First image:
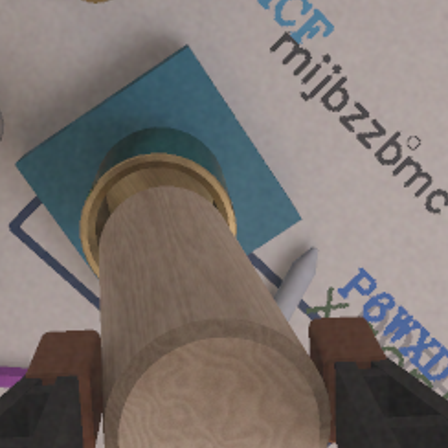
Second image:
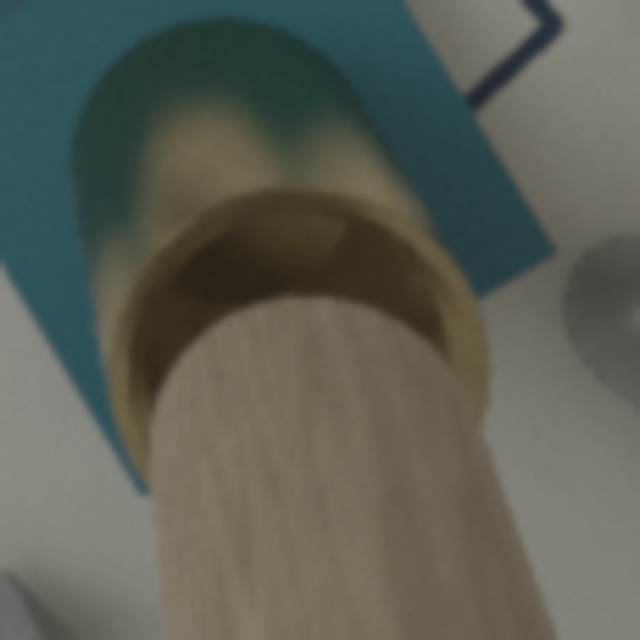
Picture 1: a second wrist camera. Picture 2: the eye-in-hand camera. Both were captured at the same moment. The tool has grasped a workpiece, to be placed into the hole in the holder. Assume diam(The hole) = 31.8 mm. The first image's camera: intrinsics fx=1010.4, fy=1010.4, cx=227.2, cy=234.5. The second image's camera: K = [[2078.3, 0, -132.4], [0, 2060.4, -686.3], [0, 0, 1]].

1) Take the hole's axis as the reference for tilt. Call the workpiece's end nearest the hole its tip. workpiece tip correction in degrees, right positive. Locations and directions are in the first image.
4
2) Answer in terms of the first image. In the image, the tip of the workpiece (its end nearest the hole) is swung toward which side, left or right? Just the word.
left
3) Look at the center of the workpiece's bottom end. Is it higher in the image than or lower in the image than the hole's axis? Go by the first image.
Lower
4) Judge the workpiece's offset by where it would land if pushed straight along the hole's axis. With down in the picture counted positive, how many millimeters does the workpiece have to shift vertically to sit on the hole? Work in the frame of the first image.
-0.9 mm
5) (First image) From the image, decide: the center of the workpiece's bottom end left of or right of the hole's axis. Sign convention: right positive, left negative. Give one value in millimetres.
1.8
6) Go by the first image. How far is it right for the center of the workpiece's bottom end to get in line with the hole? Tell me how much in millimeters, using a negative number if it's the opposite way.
-1.8
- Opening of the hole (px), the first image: (158, 231)
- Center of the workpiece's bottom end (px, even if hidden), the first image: (165, 250)
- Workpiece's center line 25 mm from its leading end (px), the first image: (173, 277)
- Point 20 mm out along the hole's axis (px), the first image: (157, 251)
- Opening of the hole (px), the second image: (300, 375)
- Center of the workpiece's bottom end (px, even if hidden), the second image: (313, 448)
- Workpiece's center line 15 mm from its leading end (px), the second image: (333, 542)
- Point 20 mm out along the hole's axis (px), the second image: (341, 485)
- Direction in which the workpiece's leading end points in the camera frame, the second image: [0.09, -0.01, 1.00]
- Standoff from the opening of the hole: 15.6 mm
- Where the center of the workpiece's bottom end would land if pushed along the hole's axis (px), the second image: (283, 365)
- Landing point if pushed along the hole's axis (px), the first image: (165, 234)
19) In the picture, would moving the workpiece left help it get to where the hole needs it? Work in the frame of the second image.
No
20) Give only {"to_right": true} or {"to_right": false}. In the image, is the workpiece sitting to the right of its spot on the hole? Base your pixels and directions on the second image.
{"to_right": false}
